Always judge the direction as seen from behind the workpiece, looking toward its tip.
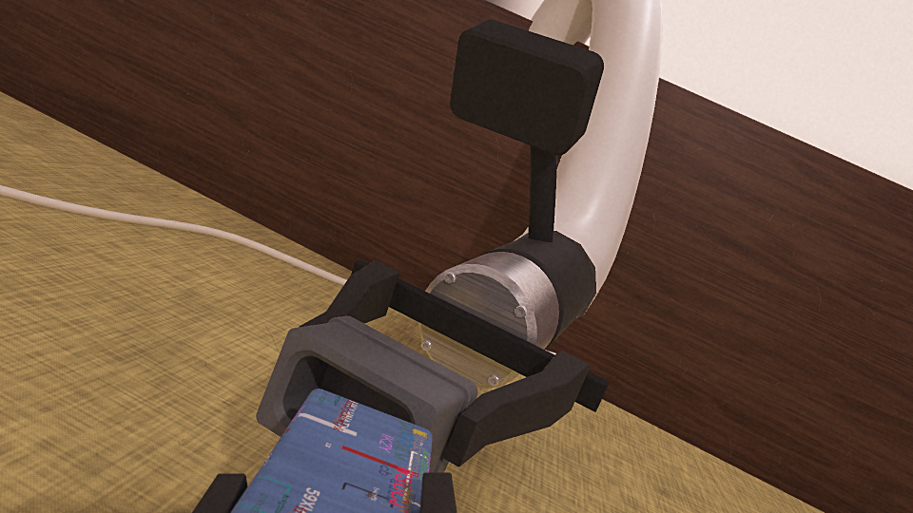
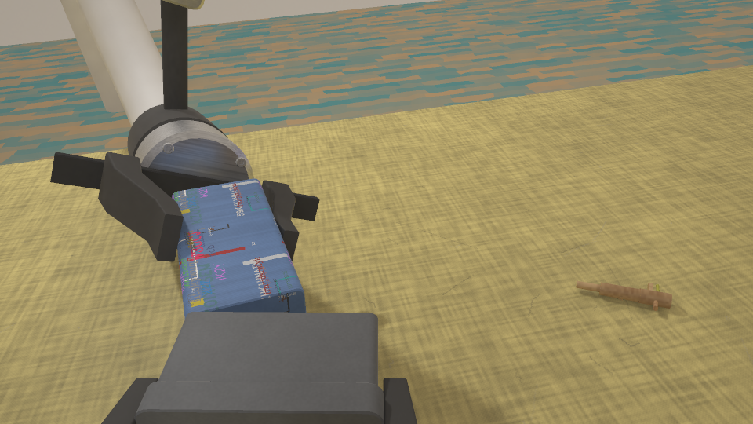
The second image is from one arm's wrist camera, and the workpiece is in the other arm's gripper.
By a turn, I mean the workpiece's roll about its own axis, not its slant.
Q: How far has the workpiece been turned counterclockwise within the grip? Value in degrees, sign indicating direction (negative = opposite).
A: -22.2

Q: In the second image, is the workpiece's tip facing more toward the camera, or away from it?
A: toward
